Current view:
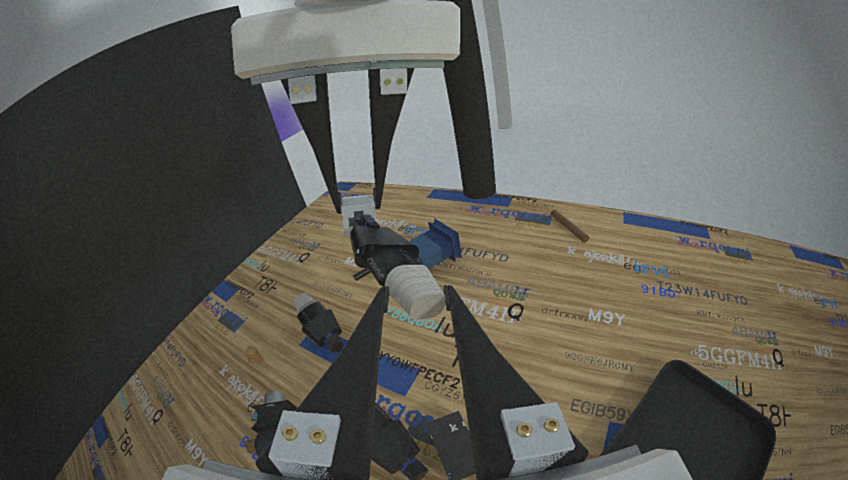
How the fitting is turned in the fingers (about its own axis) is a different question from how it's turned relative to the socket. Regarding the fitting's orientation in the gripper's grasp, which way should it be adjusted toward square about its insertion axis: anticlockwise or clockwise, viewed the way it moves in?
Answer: Anticlockwise

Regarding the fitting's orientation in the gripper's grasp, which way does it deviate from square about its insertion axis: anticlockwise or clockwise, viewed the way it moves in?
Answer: Clockwise

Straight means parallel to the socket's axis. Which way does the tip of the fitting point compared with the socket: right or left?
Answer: Left

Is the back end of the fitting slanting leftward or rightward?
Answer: It slants rightward.

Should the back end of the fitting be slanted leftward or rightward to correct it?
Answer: It should be slanted leftward.

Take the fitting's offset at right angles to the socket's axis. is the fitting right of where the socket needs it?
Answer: yes

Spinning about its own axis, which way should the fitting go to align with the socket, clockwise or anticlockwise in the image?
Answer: It should go anticlockwise.

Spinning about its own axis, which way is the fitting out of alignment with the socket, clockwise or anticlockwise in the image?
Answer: It's out clockwise.

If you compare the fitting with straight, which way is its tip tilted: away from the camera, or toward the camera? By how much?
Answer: Toward the camera, 4 degrees

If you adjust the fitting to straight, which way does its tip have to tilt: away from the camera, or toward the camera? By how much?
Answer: Away from the camera, 4 degrees

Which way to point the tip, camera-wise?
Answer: Away from the camera.
